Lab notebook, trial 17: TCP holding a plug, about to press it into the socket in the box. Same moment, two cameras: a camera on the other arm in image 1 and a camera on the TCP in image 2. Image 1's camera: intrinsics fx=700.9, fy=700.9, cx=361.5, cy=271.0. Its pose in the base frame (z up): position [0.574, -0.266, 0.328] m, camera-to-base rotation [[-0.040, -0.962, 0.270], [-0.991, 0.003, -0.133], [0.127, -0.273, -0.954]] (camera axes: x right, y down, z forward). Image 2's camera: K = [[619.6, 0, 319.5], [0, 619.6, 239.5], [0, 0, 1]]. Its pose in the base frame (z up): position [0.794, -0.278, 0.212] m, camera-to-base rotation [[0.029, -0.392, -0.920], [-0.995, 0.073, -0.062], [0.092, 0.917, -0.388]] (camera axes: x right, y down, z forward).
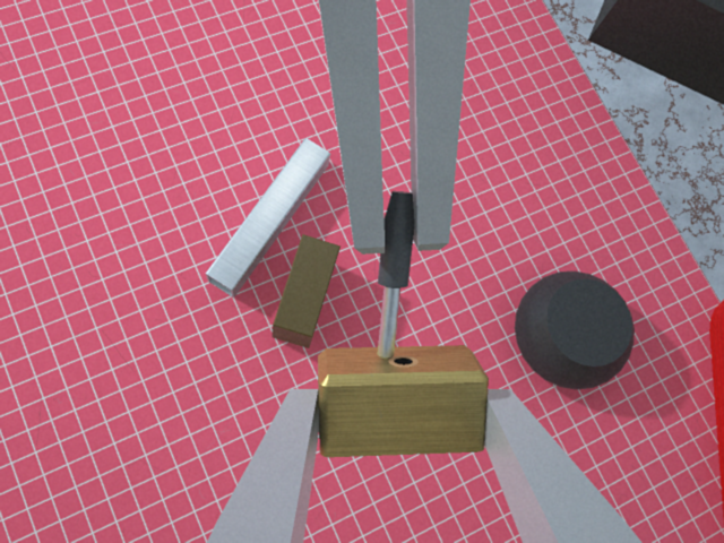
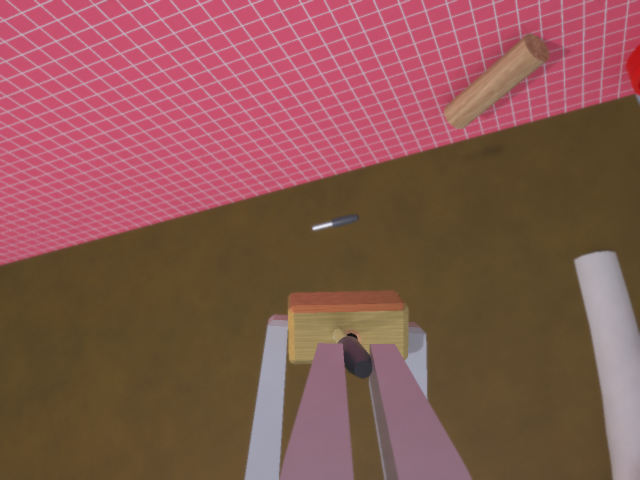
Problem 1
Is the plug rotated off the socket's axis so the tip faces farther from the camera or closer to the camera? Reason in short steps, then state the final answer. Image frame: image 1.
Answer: If it were straight, the plug would be seen about 67° from end-on
It's seen about 72° from end-on
Its rear end leans 72 - 67 = 5° farther from the camera, so its tip points closer to the camera
Answer: closer
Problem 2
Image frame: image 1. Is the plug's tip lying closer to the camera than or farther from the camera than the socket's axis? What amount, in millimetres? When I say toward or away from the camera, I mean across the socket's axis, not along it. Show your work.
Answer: Image 1: tip at (385, 357), socket at (403, 361)
Image 2: tip at (338, 334), socket at (350, 339)
Let g be the gap along the axis, d the offset away from image 1's camera, and s the offset to the right in image 1
s ≈ -4.3 mm
In image 1 it looks 0.9 mm out along the axis: 0.92 g + 0.39 d + 0.01 s = 0.9
In image 2 it looks -2.9 mm out along the axis: 0.32 g - 0.87 d + 0.38 s = -2.9
Solving: g = 0.4 mm, d = 1.6 mm
Answer: farther, 1.6 mm
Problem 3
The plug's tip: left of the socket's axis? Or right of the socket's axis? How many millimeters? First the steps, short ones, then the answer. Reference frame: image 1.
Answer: Tip at (385, 357), socket at (403, 361)
Gap along the axis ≈ 0.3 mm
Pushed straight in, it lands at (385, 358)
Its miss has a component of 18.0 px left
Scale that way ≈ 4.2 px/mm
Offset = 18.0 / 4.2 = 4.3 mm
Answer: left, 4.3 mm
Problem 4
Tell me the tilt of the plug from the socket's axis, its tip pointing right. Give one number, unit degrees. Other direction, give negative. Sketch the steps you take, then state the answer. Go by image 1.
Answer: Tip at (385, 357)
30 mm back along its center line: (398, 233)
If it were straight, that would be at (387, 235)
The difference has a component of 10.4 px right
At about 4.36 px/mm, that's 10.4 / 4.36 = 2.4 mm
Its rear end leans asin(2.4 / 30) = 5° that way, so its tip points left
Answer: -5
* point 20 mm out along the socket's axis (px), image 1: (405, 280)
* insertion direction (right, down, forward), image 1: [-0.01, 0.96, 0.27]
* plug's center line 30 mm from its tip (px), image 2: (356, 359)
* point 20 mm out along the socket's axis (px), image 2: (357, 361)
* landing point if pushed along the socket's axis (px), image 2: (338, 333)
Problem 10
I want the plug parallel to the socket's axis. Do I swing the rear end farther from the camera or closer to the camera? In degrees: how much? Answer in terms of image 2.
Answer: farther, 2 degrees
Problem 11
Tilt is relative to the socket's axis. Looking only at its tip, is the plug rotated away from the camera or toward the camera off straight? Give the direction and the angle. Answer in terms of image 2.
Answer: Away from the camera, 2°
